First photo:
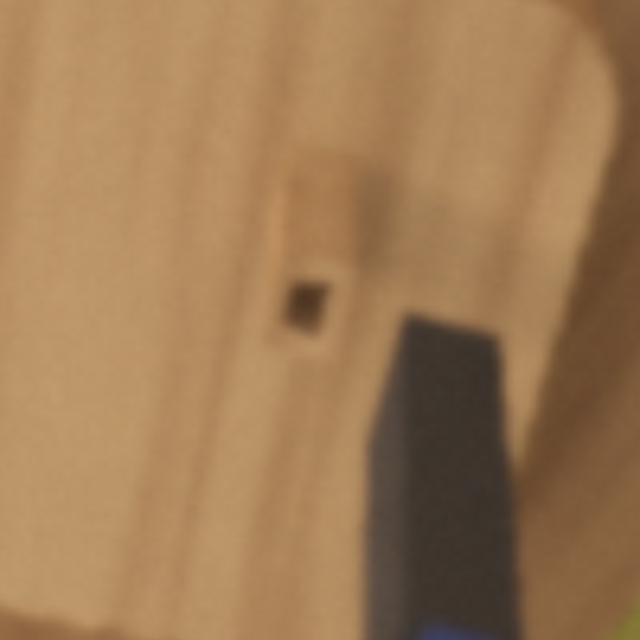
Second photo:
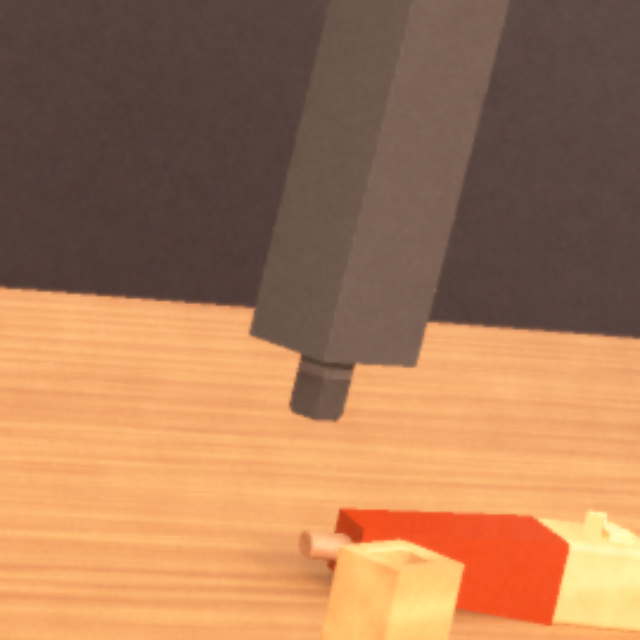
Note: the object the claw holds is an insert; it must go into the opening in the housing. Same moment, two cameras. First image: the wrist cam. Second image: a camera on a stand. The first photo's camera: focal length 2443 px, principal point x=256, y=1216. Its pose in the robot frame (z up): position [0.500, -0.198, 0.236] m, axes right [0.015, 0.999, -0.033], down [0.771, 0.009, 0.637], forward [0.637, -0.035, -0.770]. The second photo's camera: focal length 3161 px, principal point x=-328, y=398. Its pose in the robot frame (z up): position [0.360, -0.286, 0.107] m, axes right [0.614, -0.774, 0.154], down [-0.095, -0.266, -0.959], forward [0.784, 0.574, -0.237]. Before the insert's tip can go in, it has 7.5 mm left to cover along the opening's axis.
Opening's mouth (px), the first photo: x=308, y=308
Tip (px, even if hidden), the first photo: x=432, y=361
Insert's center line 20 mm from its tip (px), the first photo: x=434, y=487
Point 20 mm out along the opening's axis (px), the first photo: x=303, y=410
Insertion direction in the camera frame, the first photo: [0.03, -0.64, 0.77]
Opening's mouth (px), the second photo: x=402, y=555
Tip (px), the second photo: x=316, y=416
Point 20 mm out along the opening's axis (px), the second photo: x=462, y=280
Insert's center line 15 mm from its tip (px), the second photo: x=366, y=213
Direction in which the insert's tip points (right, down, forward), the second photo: [-0.20, 0.96, 0.20]
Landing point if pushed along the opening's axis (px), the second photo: x=295, y=515
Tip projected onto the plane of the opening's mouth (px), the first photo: x=429, y=324
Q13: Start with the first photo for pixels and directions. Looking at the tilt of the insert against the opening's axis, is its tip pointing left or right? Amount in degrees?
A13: 1° right
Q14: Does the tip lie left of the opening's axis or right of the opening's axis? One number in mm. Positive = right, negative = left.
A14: 9.1
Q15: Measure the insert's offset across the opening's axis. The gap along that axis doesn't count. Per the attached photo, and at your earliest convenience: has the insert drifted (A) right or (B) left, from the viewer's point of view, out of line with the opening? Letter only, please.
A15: A
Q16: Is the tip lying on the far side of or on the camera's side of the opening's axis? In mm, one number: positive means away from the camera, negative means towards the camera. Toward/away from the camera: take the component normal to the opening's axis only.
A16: 1.5
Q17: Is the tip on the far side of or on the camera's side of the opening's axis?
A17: Far side
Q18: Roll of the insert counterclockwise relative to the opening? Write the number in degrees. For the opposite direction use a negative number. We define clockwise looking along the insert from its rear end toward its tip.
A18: -2
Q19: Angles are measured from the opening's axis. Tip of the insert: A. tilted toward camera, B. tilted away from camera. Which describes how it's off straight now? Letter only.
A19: A
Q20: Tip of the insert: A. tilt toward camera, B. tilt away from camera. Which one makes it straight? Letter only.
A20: B
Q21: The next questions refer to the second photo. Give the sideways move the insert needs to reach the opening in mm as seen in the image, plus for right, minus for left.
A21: +7.9 mm
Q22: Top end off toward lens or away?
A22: away
